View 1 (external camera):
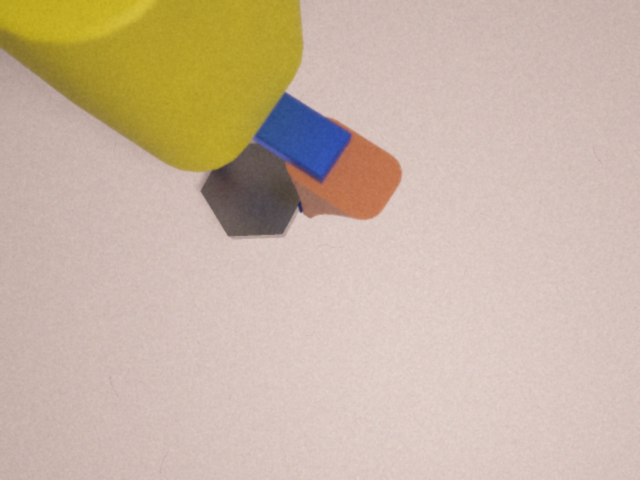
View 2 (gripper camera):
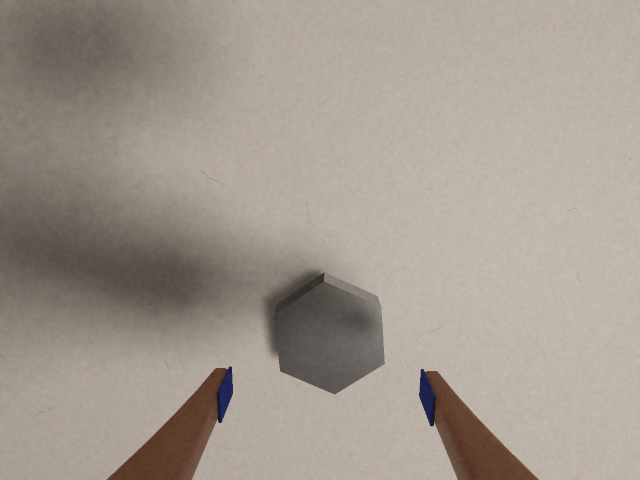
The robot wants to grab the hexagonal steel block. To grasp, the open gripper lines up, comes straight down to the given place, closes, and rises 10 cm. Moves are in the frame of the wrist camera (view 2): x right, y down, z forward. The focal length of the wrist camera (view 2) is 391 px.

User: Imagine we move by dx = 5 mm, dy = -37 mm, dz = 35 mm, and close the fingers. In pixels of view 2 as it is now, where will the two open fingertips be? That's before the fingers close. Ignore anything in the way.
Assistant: [262, 267] and [411, 269]

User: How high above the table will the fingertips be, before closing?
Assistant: 8 mm

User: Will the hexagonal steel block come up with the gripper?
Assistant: No

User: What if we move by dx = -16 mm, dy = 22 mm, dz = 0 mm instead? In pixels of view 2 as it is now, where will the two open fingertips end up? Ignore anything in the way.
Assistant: [188, 442] and [374, 445]

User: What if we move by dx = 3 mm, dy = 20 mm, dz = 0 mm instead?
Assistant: [241, 438] and [428, 441]
